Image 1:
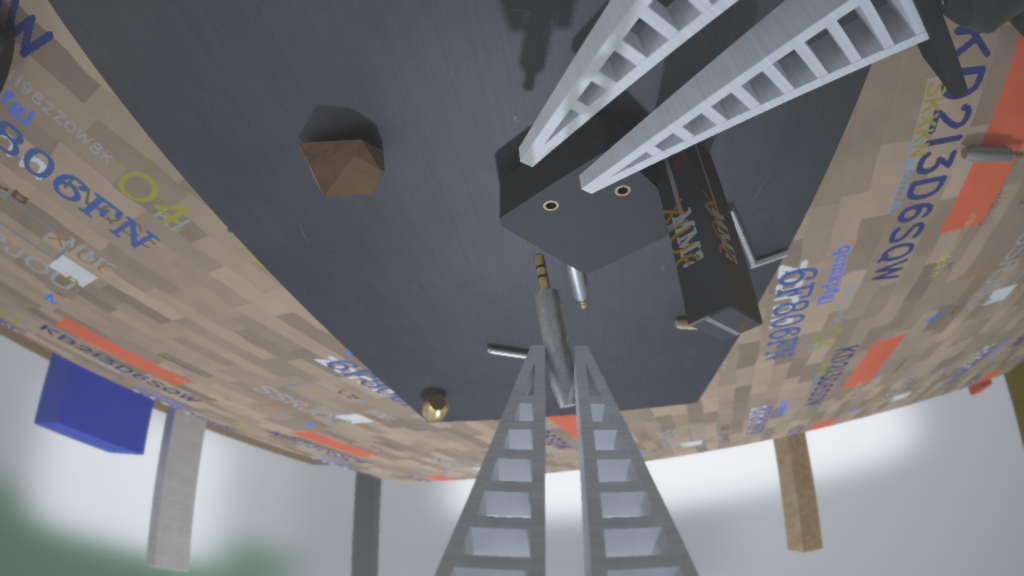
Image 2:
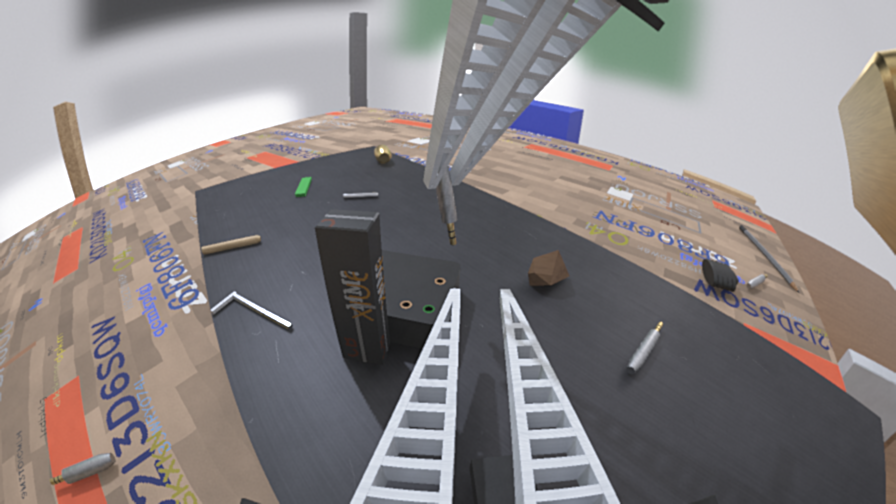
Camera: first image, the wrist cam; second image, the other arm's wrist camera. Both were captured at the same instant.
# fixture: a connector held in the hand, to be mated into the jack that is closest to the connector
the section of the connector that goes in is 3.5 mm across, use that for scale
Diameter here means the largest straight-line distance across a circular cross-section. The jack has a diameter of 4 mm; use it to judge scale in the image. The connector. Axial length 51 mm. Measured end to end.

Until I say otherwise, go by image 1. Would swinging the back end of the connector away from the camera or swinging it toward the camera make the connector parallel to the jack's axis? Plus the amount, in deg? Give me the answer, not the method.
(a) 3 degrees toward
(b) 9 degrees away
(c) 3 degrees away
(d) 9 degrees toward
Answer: d

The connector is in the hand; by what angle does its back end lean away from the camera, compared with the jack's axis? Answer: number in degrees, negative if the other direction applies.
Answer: +9

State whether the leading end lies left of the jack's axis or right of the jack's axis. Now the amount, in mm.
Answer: 6 mm left

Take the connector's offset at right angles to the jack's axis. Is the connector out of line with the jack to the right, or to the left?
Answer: left

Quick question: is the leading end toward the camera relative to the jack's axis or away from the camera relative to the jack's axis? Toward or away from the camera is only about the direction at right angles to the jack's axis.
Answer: toward

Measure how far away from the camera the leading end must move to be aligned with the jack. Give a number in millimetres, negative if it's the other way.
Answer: +3

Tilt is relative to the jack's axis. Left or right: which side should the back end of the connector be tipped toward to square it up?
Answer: Left
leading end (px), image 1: [538, 255]
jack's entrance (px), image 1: [550, 205]
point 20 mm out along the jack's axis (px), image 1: [554, 250]
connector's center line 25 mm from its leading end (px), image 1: [552, 325]
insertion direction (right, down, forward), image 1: [-0.02, -0.86, 0.50]
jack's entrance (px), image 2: [440, 281]
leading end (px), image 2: [453, 244]
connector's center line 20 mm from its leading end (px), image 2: [447, 209]
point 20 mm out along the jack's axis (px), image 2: [441, 250]
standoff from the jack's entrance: 24 mm
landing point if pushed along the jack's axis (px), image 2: [451, 280]
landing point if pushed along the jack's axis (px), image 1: [535, 201]

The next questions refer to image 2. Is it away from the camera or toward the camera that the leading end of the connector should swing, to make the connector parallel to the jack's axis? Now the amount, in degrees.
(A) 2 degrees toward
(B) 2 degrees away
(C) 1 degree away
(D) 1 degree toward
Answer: B
